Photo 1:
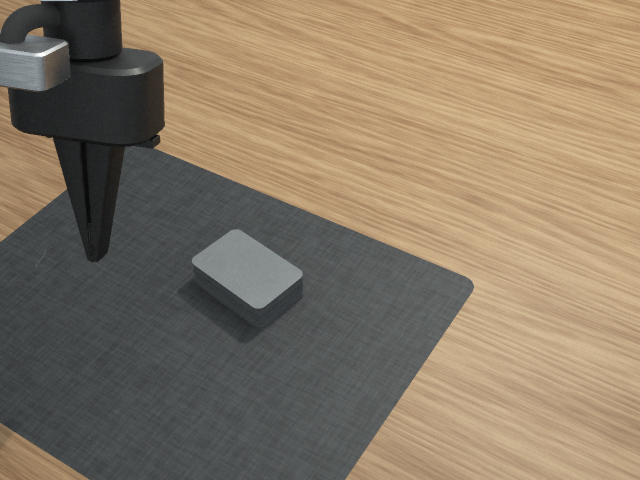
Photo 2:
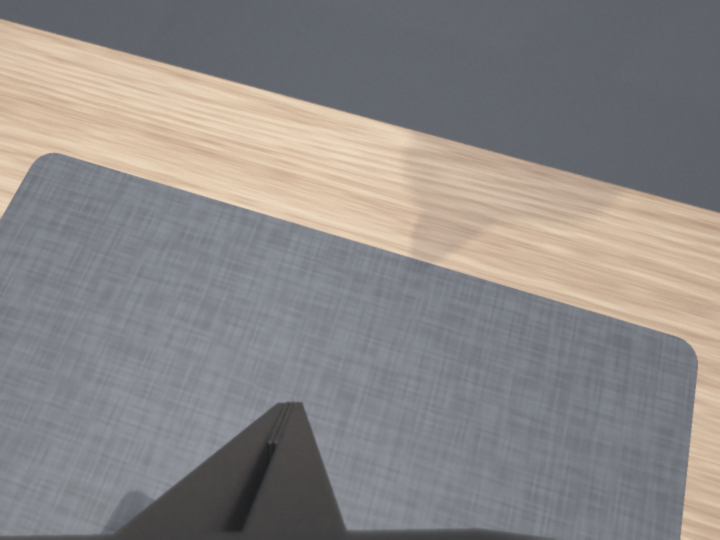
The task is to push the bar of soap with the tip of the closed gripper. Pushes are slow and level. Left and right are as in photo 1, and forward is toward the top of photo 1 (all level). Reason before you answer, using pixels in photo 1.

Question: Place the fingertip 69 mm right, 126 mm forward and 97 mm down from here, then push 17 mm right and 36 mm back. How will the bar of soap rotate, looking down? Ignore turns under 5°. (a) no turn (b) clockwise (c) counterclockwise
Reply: Center of mass: (247, 277)
Path: (221, 231) to (238, 260)
The line of the push goes through the center of mass.
That leaves almost no lever to turn it.
Answer: a
